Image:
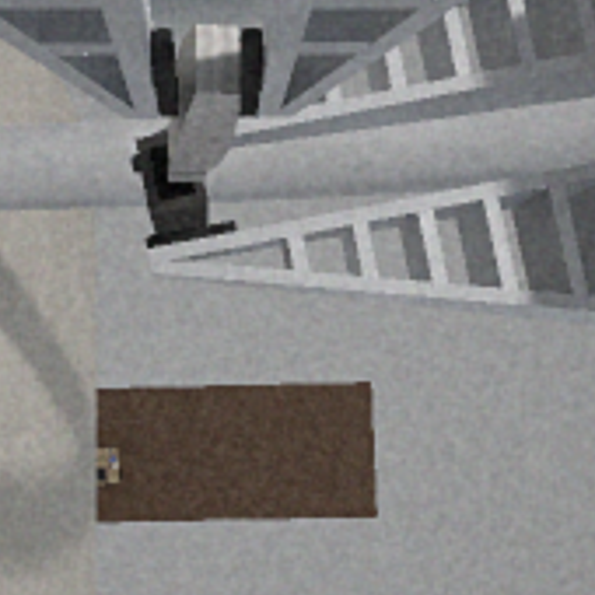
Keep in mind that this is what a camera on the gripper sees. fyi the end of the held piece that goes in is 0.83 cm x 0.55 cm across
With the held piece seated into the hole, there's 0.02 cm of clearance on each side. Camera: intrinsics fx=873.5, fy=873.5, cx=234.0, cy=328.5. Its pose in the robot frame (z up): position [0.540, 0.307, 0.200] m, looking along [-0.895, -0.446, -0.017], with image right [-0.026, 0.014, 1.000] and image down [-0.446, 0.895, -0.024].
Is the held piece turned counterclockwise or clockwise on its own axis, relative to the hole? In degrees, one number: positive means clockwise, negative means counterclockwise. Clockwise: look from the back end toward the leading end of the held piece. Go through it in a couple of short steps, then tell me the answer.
Across its leading end, its midline runs from [168, 156] to [201, 157]
Matched to the hole, that would run from [168, 159] to [201, 154]
So it's rolled about 10° clockwise
Answer: 10
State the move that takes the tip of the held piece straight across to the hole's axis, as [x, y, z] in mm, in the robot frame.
[-0.3, 1.1, -2.3]
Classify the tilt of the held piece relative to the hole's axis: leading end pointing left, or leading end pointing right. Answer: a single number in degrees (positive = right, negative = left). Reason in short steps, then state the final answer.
Leading end at [185, 156]
30 mm back along its center line: [209, 82]
If it were straight, that would be at [178, 89]
The difference has a component of 31.9 px right
At about 8.12 px/mm, that's 31.9 / 8.12 = 3.9 mm
Its back end leans asin(3.9 / 30) = 7° that way, so its leading end points left
Answer: -7
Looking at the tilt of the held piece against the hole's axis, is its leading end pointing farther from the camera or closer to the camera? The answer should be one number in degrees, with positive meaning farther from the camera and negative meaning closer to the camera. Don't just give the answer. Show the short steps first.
Leading end at [185, 156]
30 mm back along its center line: [209, 82]
If it were straight, that would be at [178, 89]
The difference has a component of 3.5 px farther from the camera
At about 7.93 px/mm, that's 3.5 / 7.93 = 0.4 mm
Its back end leans asin(0.4 / 30) = 1° that way, so its leading end points closer to the camera
Answer: -1
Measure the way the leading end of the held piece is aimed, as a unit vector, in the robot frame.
[-0.92, -0.34, -0.18]
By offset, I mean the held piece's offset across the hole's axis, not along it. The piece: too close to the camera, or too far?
Too far
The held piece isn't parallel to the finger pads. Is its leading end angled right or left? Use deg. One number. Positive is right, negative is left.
-8
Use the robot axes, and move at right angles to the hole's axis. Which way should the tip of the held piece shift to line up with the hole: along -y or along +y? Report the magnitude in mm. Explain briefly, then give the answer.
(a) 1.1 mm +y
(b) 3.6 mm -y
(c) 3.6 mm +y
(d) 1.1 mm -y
Move right ≈ -2.4 mm, along [0.00, -0.12, 0.99]
Move farther from the camera ≈ -0.9 mm, along [0.38, -0.92, -0.11]
y: -2.4 × -0.12 + -0.9 × -0.92 = 1.1 mm
Answer: a
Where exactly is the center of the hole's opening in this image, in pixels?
[171, 170]
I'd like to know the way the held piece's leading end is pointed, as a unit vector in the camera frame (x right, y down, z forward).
[-0.16, 0.11, 0.98]
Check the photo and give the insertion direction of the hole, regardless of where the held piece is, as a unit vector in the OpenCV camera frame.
[-0.03, 0.08, 1.00]
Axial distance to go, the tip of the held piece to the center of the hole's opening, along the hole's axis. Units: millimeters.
Hard to tell from nearly end-on: probably 2 to 17 mm. A side view would settle it.
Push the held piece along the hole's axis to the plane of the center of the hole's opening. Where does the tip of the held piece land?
[185, 163]
